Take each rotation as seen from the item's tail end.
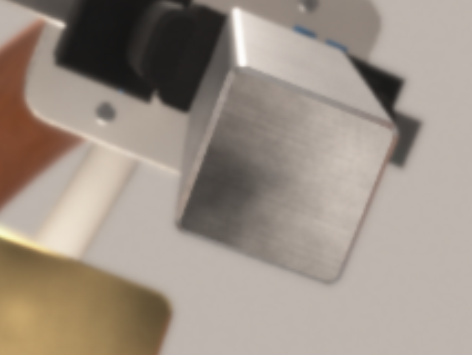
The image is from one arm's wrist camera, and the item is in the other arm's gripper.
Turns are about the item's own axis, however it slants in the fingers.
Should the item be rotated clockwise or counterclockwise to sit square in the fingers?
Counterclockwise
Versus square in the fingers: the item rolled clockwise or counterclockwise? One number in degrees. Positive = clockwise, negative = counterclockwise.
+3
